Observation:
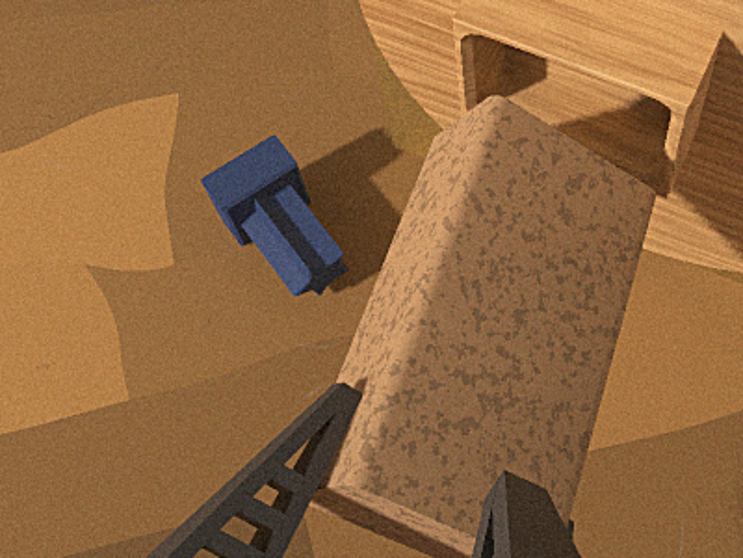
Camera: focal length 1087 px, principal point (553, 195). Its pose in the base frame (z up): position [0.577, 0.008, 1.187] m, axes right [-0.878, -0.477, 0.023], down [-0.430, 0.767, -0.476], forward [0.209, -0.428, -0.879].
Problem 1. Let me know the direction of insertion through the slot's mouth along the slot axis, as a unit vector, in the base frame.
[0.09, -1.00, 0.00]

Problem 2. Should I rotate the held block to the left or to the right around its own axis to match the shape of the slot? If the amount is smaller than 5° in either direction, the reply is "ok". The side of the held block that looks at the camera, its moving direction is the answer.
left

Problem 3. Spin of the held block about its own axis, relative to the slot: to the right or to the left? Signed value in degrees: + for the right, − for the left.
+32

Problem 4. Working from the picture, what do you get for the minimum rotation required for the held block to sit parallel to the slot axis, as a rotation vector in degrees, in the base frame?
[-1, 0, -8]

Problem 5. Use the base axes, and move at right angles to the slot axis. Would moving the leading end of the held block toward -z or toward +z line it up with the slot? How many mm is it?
+z, 1 mm

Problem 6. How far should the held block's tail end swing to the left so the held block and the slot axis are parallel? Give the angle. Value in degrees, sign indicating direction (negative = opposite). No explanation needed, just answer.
+7

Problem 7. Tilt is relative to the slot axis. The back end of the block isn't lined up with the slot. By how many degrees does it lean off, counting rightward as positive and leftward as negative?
+7°

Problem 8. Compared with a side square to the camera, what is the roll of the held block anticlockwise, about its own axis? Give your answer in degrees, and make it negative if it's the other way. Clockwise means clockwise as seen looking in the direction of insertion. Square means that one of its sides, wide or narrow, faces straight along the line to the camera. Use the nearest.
-24

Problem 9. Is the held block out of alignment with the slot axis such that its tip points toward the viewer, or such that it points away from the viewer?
away

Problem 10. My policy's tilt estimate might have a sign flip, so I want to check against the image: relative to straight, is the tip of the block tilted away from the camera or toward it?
The tip is tilted away from the camera.
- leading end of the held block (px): (543, 167)
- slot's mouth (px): (564, 114)
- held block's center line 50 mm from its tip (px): (474, 373)
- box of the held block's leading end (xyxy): [429, 91, 662, 231]
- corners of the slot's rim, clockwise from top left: (467, 34), (671, 110), (654, 187), (473, 118)
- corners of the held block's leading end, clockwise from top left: (429, 141), (495, 91), (662, 194), (584, 231)
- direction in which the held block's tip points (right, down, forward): [0.27, -0.83, 0.48]
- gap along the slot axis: 14 mm
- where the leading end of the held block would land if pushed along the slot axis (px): (568, 117)
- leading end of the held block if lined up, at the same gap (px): (539, 164)
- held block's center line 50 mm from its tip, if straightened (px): (443, 364)
